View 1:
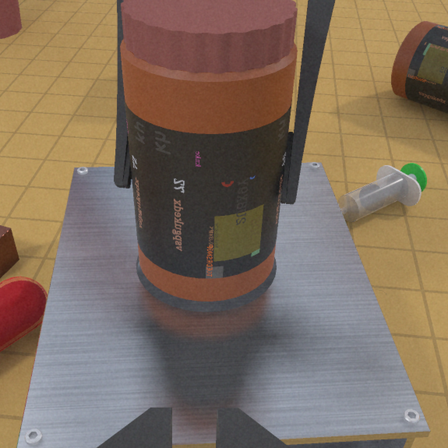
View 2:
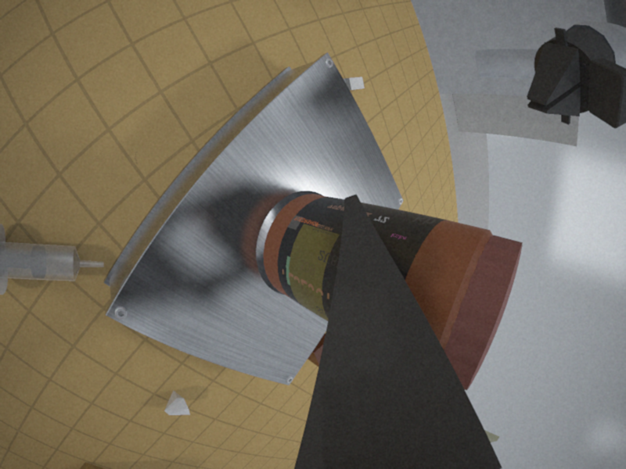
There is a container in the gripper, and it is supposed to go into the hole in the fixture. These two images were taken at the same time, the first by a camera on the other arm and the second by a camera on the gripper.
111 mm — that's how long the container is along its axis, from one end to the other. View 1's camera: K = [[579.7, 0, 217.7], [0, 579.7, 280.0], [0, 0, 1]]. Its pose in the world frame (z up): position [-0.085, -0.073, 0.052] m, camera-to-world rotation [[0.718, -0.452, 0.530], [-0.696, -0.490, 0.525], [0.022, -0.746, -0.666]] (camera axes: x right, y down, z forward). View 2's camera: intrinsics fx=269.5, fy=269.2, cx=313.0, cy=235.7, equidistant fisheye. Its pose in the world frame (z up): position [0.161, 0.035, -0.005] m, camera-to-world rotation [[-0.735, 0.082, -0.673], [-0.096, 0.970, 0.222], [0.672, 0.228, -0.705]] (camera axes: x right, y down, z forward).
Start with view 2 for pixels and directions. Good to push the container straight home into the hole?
Yes. It's lined up and straight, so guide it straight in.
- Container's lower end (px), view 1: (206, 258)
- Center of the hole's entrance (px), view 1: (206, 262)
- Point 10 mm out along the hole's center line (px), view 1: (206, 245)
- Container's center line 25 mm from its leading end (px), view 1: (207, 213)
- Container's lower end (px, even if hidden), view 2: (306, 245)
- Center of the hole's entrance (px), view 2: (303, 244)
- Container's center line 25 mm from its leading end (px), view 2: (337, 257)
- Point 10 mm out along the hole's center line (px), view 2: (314, 249)
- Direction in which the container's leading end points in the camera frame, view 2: [-0.67, -0.23, 0.71]
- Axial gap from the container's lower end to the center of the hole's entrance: 2.7 mm
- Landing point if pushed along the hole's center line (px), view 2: (303, 244)
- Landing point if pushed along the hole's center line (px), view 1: (206, 262)
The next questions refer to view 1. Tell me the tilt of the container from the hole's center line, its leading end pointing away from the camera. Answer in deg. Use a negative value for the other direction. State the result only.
0
